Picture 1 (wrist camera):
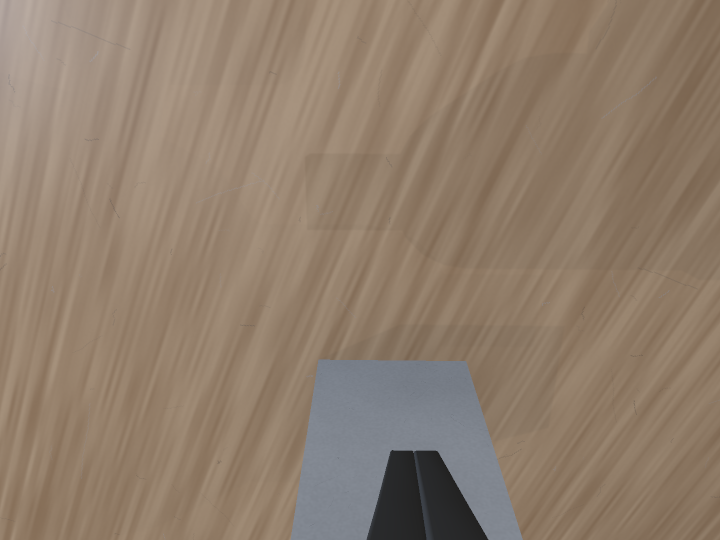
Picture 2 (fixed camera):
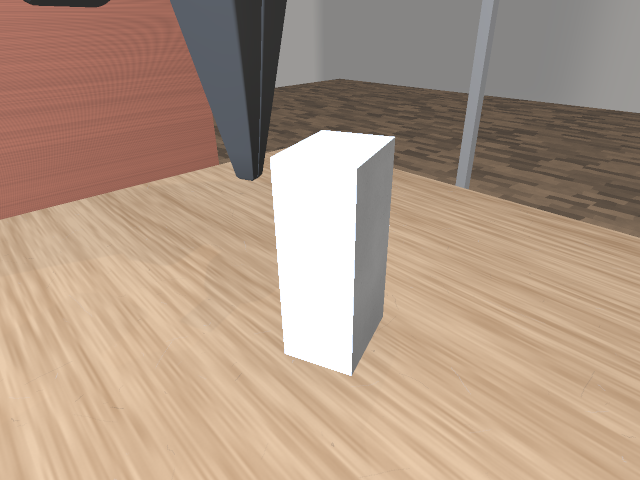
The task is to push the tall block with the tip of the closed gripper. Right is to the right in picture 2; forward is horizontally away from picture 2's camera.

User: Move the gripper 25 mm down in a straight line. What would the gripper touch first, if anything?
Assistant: Nothing
